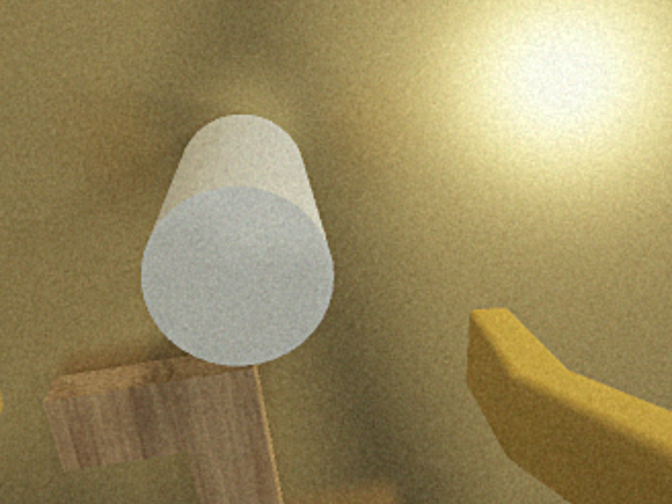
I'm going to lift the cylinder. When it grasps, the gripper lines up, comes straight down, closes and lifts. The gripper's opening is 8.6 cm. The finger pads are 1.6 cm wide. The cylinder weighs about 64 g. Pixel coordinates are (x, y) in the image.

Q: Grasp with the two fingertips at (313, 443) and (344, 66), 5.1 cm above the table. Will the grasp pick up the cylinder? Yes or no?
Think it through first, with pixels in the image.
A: Way in: clear.
The fingers overlap it by 2.5 cm from their tips.
They only catch its edge, so the first finger pushes it aside.
Answer: No
